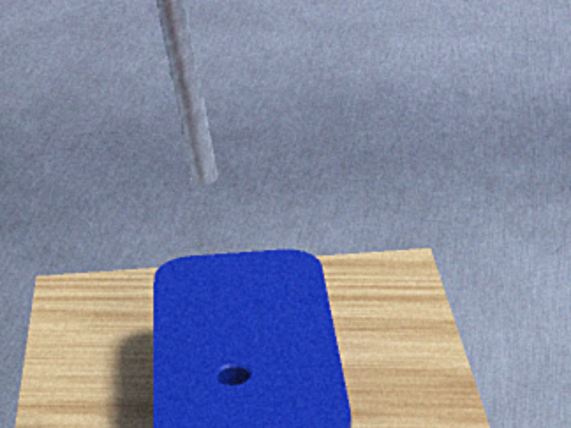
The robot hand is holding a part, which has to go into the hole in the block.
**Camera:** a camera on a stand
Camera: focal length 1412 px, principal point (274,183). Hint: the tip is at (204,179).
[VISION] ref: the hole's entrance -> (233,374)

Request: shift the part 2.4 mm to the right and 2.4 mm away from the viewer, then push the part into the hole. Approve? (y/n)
No. Swing the part's back end 6° to the right and 6° toward the viewer, pivoting on its tip. Then make that move, and slide it straight in.
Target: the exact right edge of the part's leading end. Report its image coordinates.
(217,177)
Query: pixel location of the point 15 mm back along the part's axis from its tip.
(186,84)
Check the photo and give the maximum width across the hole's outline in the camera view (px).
32
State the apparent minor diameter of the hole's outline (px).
19
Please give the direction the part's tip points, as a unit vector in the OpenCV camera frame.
[0.16, 0.91, 0.38]
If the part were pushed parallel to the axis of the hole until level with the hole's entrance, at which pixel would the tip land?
(219,384)
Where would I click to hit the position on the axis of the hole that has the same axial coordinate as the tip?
(220,170)
